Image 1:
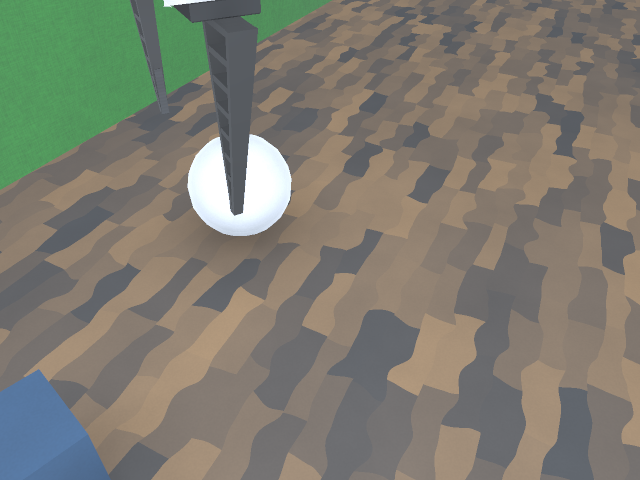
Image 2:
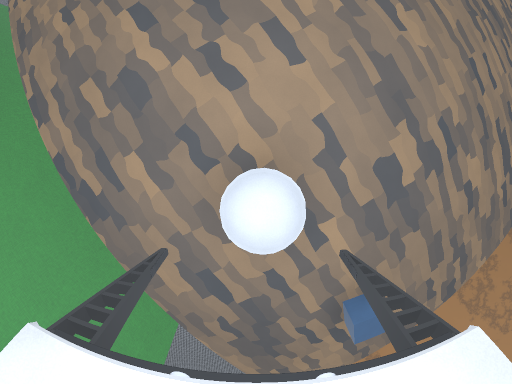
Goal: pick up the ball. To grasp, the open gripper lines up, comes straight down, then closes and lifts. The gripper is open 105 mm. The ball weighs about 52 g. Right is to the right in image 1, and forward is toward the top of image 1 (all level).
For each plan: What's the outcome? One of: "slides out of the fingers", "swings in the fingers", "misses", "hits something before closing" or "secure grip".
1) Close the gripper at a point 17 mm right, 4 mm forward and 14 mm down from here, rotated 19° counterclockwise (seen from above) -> secure grip
